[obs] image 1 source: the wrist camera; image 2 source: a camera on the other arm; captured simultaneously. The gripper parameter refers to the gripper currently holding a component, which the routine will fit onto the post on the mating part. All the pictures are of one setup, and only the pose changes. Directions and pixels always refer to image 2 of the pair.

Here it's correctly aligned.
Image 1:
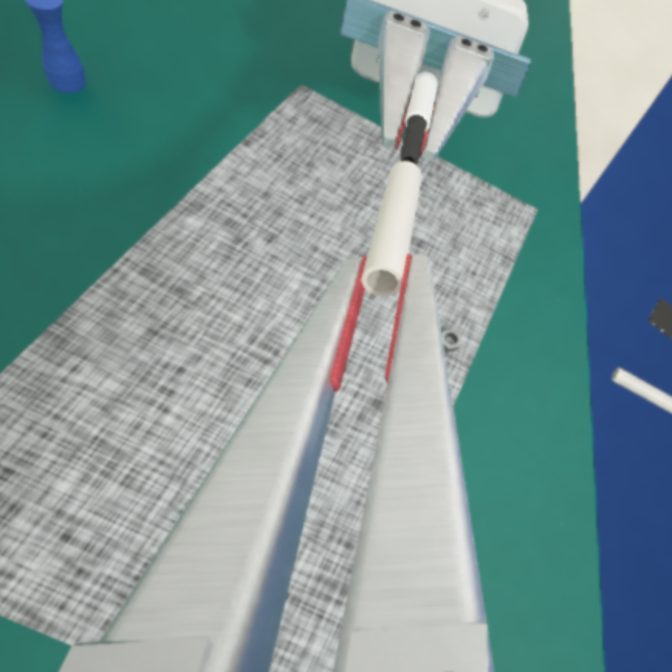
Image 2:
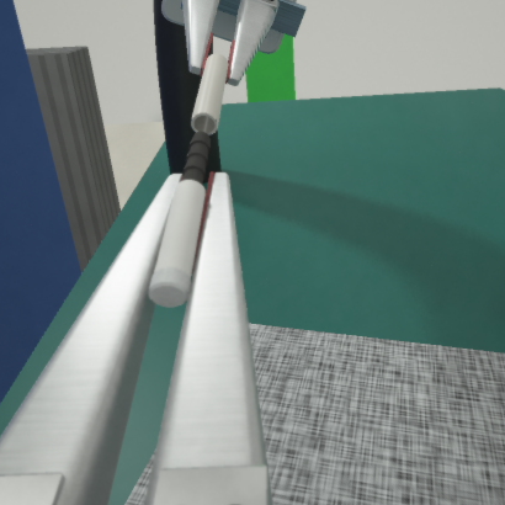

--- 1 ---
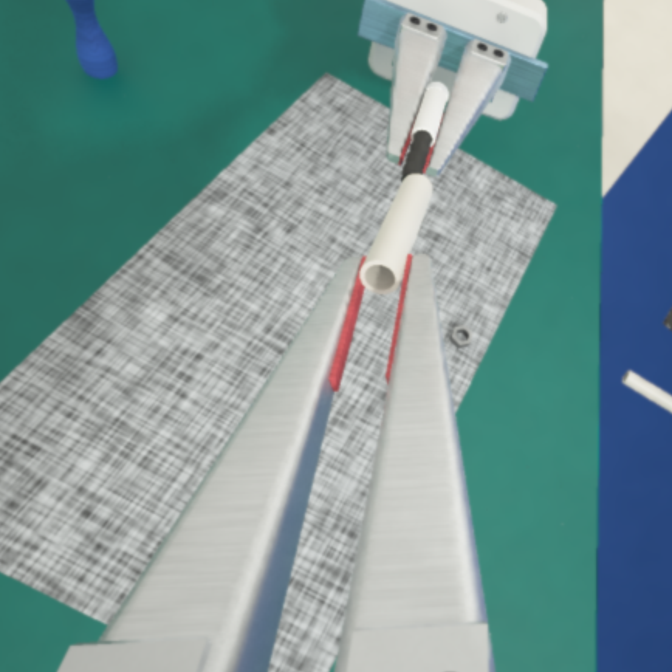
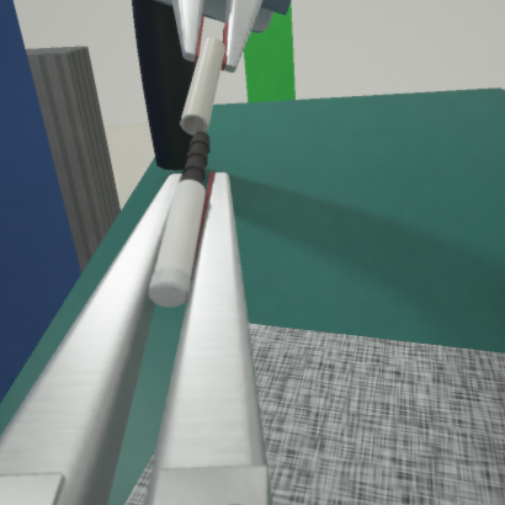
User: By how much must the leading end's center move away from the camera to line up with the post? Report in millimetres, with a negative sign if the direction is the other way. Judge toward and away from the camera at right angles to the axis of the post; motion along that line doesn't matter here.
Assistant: 1.0
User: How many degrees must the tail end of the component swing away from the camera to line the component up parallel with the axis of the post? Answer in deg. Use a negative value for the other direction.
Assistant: 9
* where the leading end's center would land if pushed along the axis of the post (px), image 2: [192, 133]
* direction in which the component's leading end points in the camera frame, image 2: [-0.01, 0.72, -0.69]

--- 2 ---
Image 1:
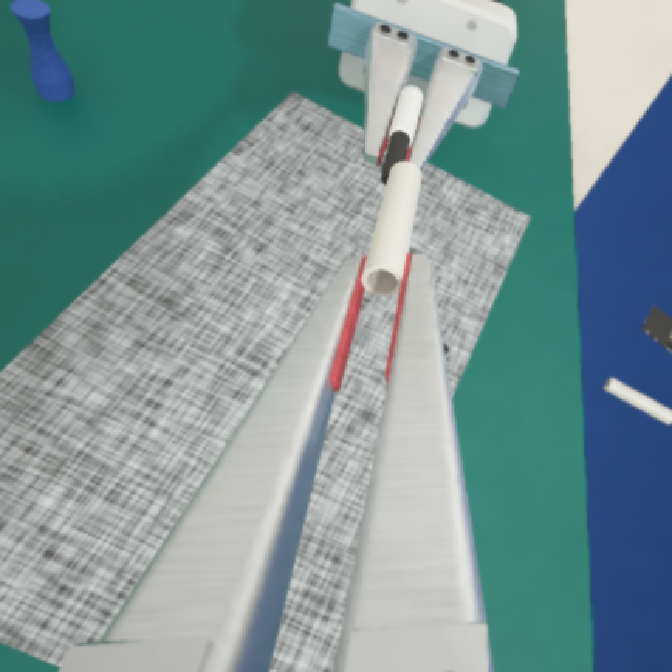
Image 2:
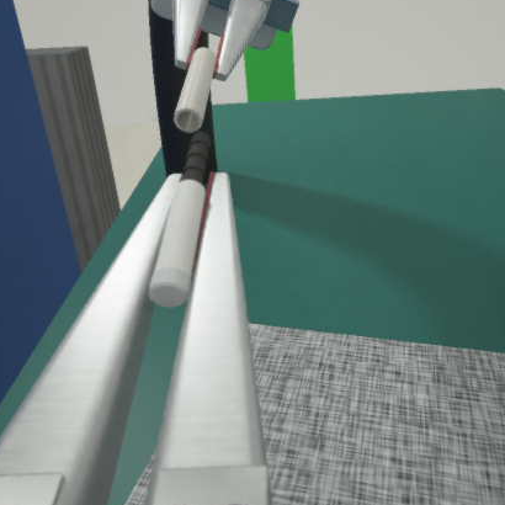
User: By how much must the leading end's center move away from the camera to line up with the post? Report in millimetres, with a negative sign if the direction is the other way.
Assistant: 3.5
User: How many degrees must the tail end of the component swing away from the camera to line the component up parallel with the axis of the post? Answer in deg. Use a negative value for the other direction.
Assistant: 0
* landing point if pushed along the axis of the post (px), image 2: [186, 125]
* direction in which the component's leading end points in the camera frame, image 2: [0.05, 0.62, -0.79]

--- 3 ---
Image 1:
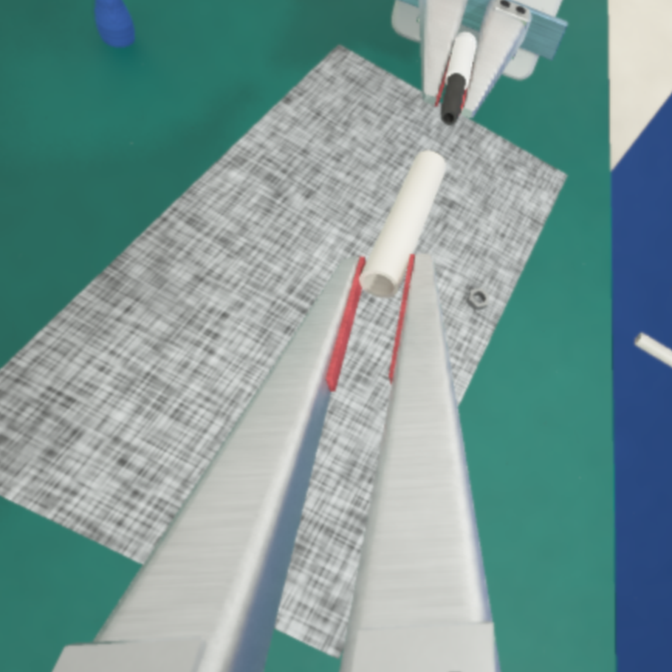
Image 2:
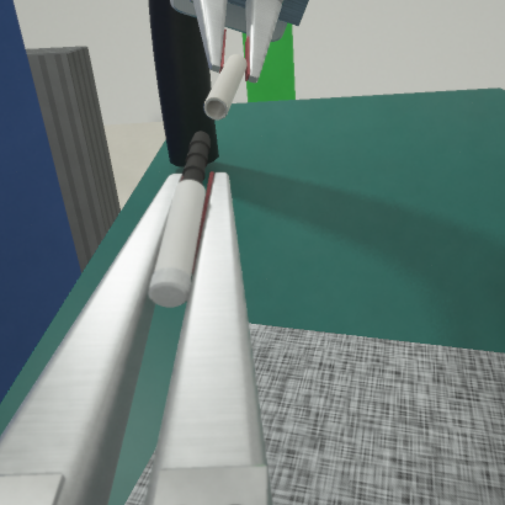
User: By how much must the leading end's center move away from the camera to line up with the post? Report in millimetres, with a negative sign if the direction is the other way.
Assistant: -2.5
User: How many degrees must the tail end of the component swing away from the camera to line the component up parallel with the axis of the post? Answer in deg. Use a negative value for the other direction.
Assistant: -3
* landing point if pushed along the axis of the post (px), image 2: [209, 145]
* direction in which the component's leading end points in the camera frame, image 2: [-0.05, 0.55, -0.84]
